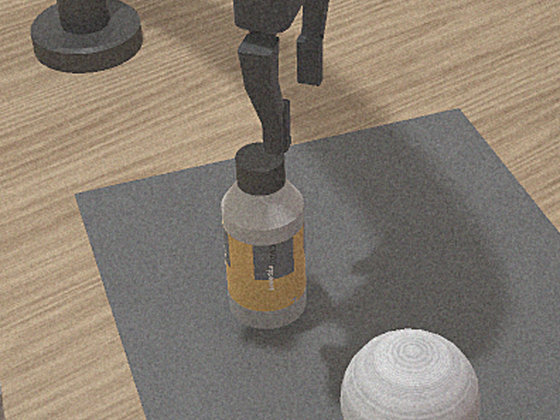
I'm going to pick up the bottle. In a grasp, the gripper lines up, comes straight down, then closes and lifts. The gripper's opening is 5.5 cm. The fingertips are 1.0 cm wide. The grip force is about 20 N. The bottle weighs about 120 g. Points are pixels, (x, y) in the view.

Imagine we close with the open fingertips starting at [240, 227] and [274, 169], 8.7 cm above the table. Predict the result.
It's held firmly, and lifts cleanly.
